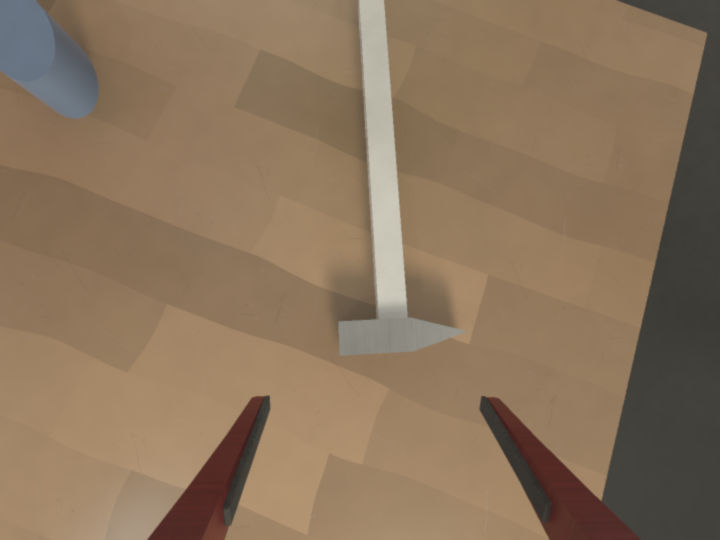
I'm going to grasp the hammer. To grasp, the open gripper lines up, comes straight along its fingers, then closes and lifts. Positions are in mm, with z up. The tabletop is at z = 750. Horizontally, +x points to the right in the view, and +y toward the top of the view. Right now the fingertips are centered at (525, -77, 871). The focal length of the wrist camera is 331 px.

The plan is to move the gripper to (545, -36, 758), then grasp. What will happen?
It's held firmly, and lifts cleanly.
